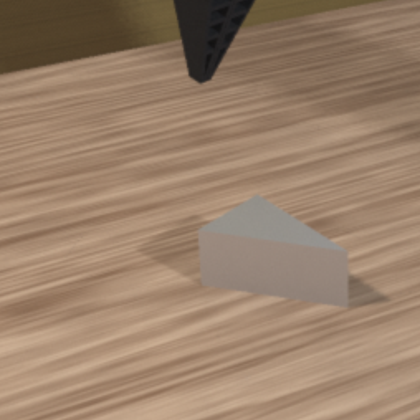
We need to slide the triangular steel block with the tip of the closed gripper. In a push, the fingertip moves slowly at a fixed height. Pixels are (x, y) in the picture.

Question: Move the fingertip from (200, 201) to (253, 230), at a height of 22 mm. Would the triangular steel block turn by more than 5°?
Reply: No
